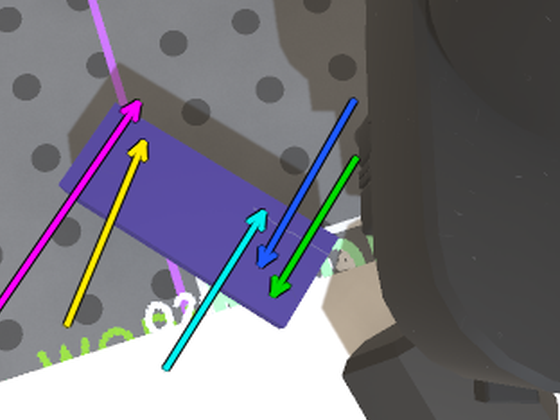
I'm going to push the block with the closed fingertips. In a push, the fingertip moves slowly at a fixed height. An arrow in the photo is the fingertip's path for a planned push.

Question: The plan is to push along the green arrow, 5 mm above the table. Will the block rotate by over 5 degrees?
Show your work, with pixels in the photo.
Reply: The push goes from (355, 158) to (273, 294).
In the photo, it goes mostly down.
The center of mass is at (198, 218). Projected to the push's height, it's at (199, 222).
The push's line passes right of the center of mass.
Pushing down, right of the center of mass, turns it clockwise.
Answer: Yes
